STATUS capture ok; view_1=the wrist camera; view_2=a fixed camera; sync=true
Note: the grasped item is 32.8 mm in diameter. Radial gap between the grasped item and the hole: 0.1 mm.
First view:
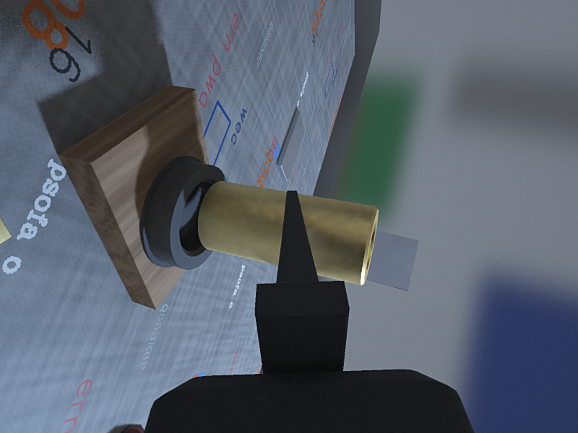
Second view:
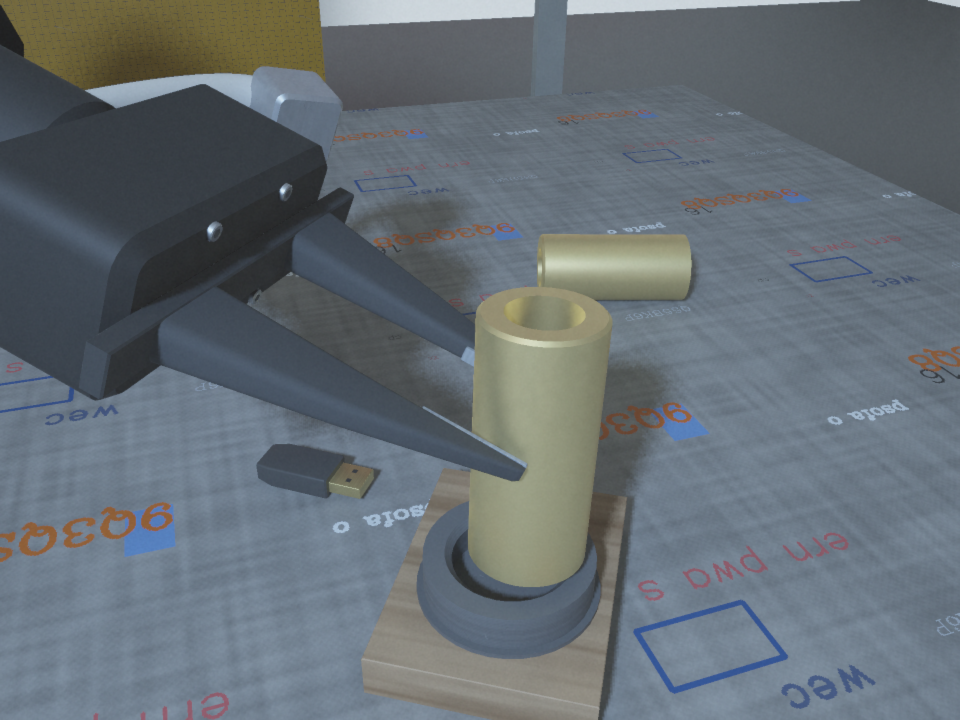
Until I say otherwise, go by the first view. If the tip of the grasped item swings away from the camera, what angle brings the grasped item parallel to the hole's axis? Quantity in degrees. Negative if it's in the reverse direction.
-2.3
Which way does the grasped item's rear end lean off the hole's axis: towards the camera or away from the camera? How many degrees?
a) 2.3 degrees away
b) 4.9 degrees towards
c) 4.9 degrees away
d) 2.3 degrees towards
d
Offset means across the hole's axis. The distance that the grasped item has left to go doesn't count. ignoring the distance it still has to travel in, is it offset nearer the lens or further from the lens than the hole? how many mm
further from the lens, 4 mm
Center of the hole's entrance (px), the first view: [203, 217]
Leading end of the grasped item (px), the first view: [217, 215]
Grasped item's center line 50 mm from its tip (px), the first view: [319, 235]
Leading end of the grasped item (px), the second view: [526, 545]
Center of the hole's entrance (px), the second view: [509, 551]
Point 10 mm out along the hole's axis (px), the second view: [510, 525]
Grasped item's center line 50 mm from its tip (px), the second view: [538, 391]
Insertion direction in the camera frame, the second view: [-0.01, 0.85, 0.52]
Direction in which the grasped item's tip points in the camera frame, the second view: [-0.03, 0.88, 0.47]
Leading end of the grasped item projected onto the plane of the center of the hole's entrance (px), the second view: [525, 557]
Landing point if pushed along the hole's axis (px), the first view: [208, 213]
